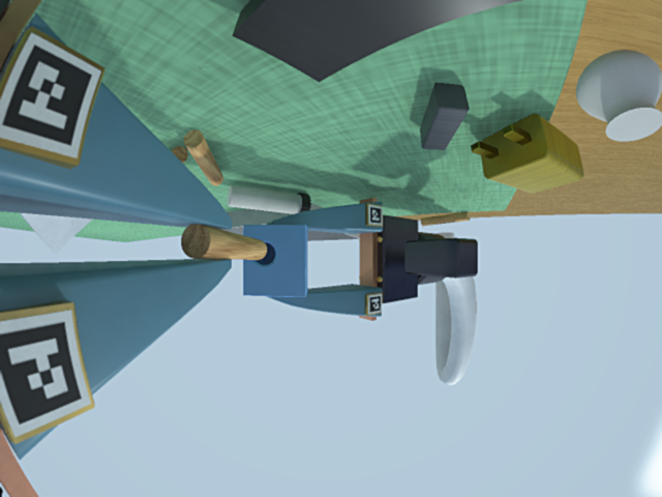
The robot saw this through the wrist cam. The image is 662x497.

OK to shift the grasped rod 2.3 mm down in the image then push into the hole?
Not yet. Tilt the grasped rod's back end 3 deg right, pivoting on its tip. Then make that move, and slide it straight in.
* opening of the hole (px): (264, 253)
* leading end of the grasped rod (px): (257, 249)
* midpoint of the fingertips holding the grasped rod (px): (221, 244)
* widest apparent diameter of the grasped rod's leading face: 20 px
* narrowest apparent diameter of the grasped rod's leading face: 19 px
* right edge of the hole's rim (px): (275, 253)
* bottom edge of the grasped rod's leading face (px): (257, 259)
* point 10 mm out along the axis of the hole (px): (260, 253)
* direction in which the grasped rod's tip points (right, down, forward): [0.04, 0.05, 1.00]
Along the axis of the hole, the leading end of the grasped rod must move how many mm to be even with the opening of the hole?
Hard to tell when looking along the axis: probably 16 to 34 mm. A look from the side would settle it.
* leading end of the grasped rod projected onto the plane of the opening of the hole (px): (265, 250)
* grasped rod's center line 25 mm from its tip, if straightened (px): (244, 248)
